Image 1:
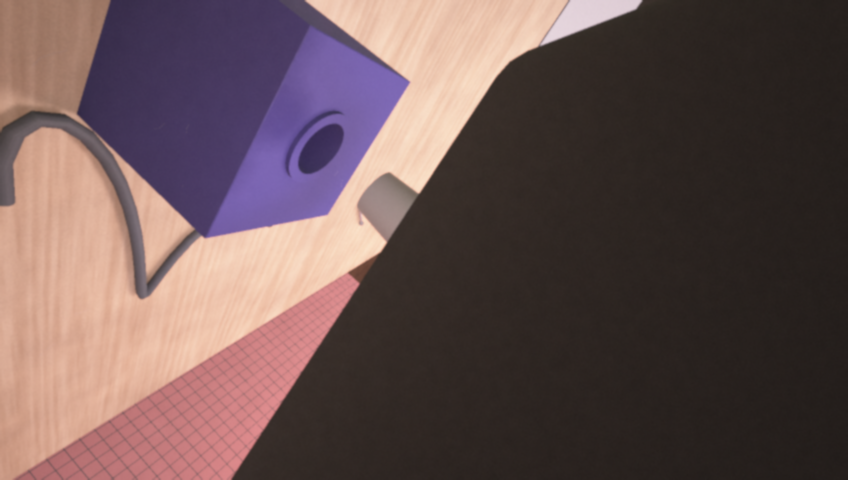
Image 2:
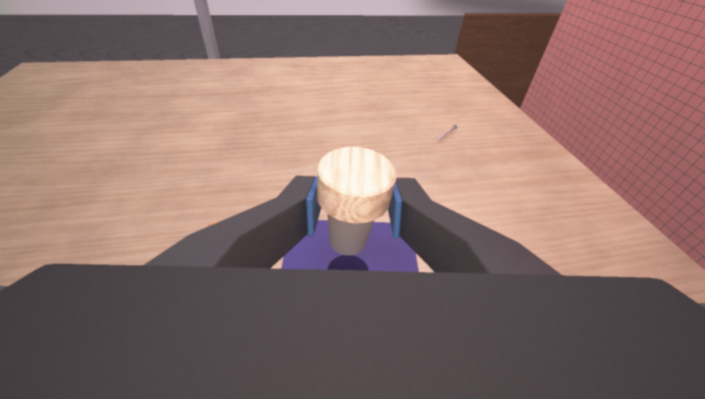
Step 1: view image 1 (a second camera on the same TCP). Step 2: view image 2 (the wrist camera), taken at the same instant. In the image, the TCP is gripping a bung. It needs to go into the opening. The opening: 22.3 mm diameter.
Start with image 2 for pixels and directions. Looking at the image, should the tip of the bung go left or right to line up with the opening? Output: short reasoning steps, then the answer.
Tip at x=347, y=240, opening at x=348, y=271
Gap along the axis ≈ 25.9 mm
Pushed straight in, it lands at x=346, y=271
Its miss has a component of 1.9 px left
Scale that way ≈ 1.9 px/mm
Offset = 1.9 / 1.9 = 1.0 mm
So: right
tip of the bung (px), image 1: x=374, y=191
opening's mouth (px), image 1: x=321, y=149
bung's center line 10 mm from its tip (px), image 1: x=395, y=210
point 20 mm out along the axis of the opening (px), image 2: x=349, y=248
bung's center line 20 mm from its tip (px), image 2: x=351, y=210
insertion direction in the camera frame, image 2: [-0.05, 0.73, 0.68]
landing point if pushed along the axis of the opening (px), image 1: x=323, y=147
